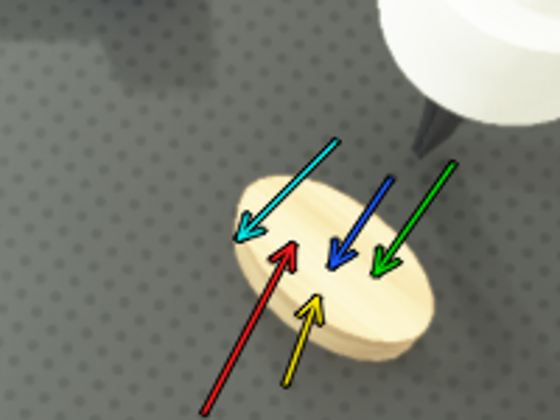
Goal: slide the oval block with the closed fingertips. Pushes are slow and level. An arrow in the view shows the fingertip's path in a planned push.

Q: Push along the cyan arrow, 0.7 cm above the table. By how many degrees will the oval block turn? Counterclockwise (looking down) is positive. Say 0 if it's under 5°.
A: 30
